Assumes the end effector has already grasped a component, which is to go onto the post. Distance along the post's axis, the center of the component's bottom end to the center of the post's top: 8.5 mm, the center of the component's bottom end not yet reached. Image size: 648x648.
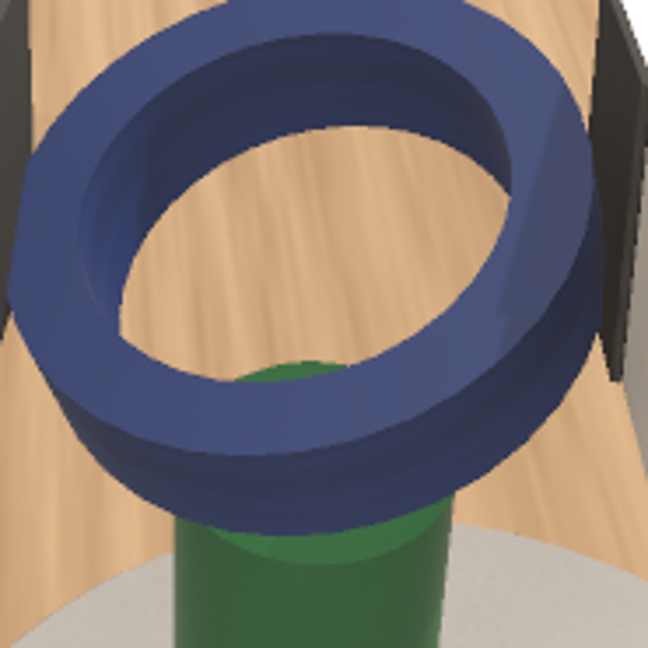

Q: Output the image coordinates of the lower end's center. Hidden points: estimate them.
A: (321, 286)
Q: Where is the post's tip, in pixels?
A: (315, 434)
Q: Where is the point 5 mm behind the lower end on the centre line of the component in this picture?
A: (304, 236)
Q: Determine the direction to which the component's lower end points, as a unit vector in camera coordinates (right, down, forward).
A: [0.23, 0.64, 0.74]
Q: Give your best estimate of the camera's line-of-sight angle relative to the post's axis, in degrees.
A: 47
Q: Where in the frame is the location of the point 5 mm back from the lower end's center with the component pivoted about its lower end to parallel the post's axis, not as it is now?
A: (324, 220)
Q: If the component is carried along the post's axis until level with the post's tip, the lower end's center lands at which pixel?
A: (316, 390)
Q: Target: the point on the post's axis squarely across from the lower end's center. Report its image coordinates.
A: (320, 328)
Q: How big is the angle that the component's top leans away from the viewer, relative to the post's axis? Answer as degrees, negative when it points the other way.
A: -15
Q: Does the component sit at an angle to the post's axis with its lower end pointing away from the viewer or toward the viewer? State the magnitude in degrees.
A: 15 degrees away
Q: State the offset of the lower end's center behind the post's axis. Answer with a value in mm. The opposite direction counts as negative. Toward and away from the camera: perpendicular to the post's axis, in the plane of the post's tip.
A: 4.0
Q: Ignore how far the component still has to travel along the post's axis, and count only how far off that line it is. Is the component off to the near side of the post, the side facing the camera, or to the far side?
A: far
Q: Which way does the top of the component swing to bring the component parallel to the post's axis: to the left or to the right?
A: Right
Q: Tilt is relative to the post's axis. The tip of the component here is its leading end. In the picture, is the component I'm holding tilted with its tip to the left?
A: No
